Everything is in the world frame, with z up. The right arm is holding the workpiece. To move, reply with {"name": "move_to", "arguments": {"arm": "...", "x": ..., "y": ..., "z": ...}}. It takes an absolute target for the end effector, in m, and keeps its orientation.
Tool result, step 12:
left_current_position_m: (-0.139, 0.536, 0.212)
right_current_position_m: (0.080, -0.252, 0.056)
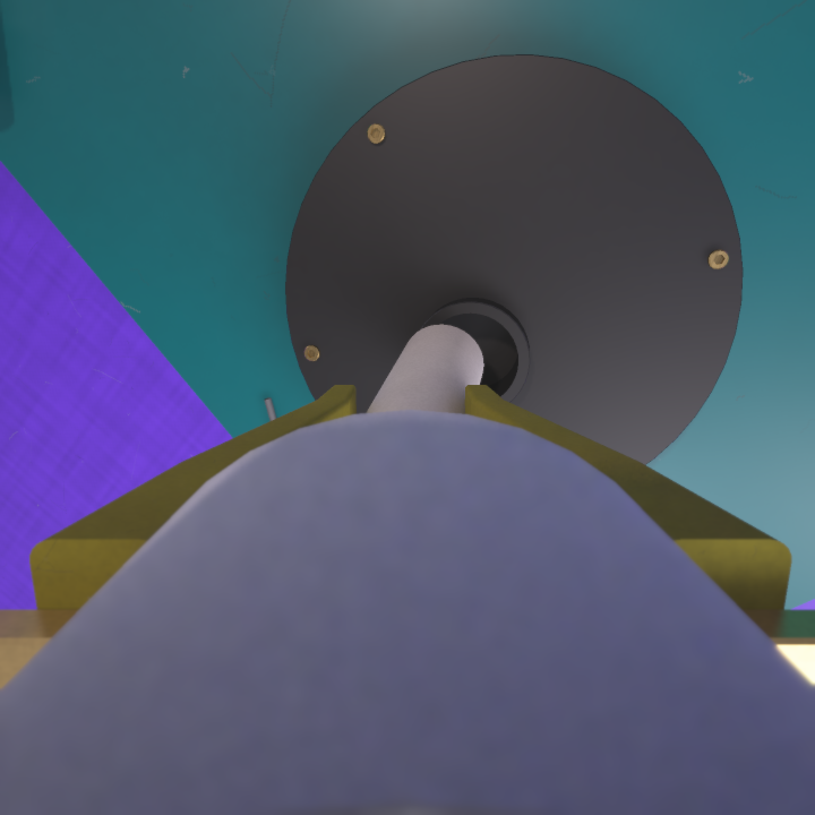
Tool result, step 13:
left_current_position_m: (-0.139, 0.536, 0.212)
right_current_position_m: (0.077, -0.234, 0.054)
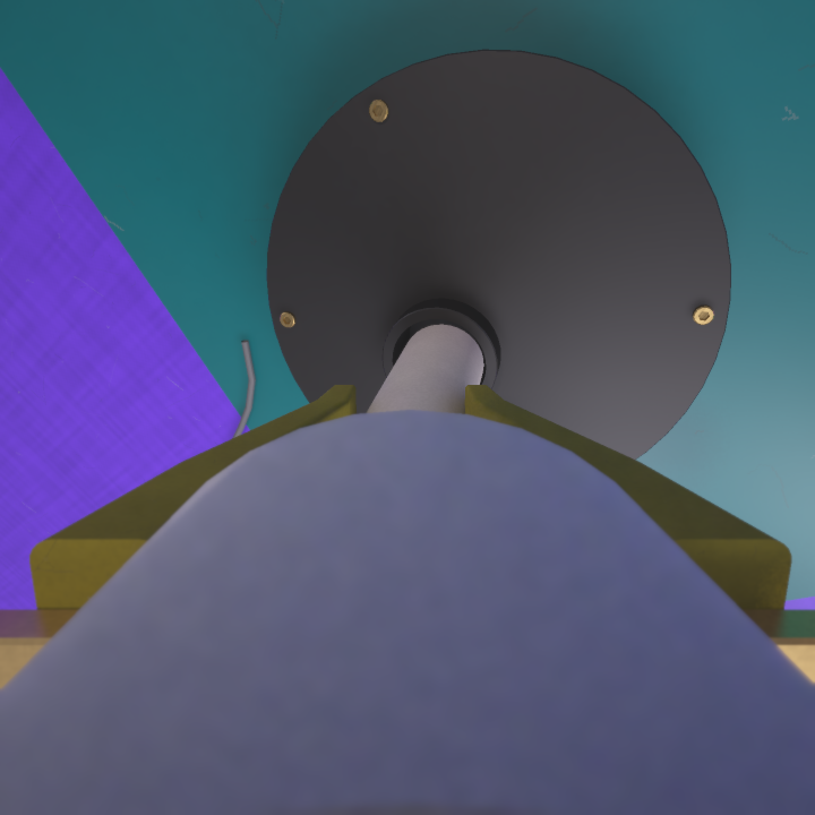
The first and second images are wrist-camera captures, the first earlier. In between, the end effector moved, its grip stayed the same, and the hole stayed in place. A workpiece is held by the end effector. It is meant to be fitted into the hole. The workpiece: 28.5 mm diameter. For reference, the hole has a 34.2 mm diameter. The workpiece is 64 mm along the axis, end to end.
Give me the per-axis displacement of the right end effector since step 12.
(-0.003, 0.018, -0.002)
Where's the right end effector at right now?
(0.077, -0.234, 0.054)
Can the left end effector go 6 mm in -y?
{"name": "move_to", "arguments": {"arm": "left", "x": -0.139, "y": 0.530, "z": 0.212}}
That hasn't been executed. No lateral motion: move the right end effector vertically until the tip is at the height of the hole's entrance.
{"name": "move_to", "arguments": {"arm": "right", "x": 0.077, "y": -0.234, "z": 0.051}}
